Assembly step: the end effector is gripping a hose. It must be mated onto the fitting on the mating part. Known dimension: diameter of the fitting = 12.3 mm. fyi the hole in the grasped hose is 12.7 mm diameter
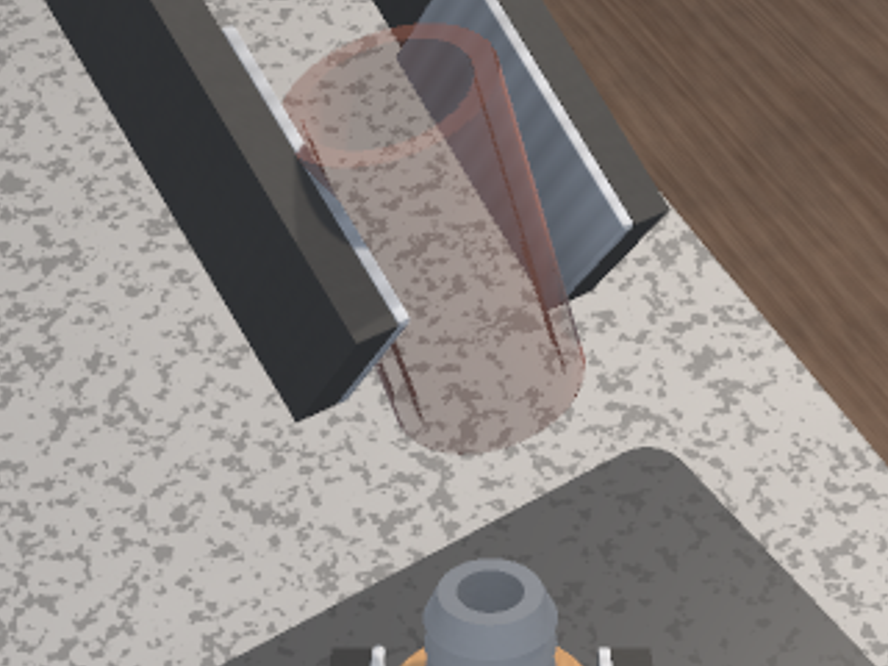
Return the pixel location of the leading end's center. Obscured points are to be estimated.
(489, 384)
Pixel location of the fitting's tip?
(490, 591)
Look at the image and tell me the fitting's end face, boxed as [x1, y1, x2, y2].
[437, 558, 543, 624]
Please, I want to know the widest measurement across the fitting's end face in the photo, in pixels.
106 px
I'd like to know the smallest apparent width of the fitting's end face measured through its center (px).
66 px
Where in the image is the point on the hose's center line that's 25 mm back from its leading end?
(400, 132)
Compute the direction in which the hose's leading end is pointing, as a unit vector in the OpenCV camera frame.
[0.25, 0.60, 0.76]
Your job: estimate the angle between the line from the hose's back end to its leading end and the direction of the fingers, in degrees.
52.1 degrees
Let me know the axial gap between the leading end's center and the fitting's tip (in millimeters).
21.6 mm
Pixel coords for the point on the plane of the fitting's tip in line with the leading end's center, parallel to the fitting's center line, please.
(490, 590)
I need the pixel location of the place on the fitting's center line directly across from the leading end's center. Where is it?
(489, 385)
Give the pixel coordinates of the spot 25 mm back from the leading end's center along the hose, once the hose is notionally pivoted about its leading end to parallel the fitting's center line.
(487, 90)
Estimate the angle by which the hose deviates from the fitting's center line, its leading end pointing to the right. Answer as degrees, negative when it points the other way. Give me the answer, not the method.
14.5
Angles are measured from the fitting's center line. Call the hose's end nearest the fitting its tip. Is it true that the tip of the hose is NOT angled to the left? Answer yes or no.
yes
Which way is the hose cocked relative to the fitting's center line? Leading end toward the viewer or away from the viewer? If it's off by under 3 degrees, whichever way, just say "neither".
away
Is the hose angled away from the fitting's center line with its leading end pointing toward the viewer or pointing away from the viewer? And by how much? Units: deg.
away, 10.4 degrees
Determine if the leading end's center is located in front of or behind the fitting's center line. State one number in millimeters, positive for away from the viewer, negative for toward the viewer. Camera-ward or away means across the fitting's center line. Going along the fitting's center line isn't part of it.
0.1
